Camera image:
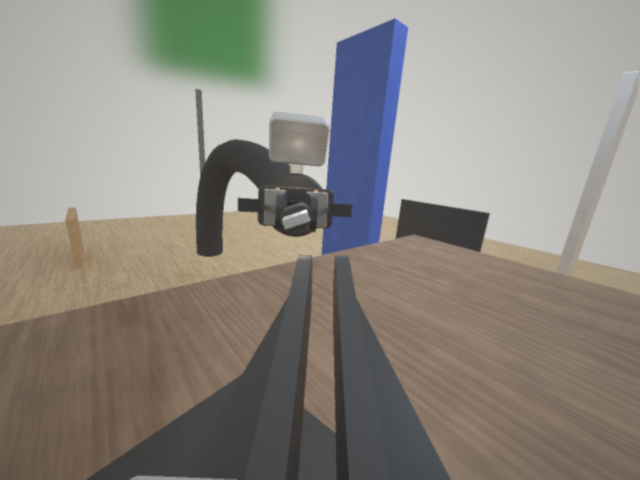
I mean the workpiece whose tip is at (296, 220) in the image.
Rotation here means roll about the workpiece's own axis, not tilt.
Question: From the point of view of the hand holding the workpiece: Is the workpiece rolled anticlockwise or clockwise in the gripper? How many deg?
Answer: clockwise, 21.4°
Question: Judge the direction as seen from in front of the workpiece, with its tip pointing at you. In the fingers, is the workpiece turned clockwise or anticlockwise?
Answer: anticlockwise
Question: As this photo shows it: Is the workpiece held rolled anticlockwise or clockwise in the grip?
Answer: anticlockwise
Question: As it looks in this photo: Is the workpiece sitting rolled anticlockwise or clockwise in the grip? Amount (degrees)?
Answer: anticlockwise, 21.4°
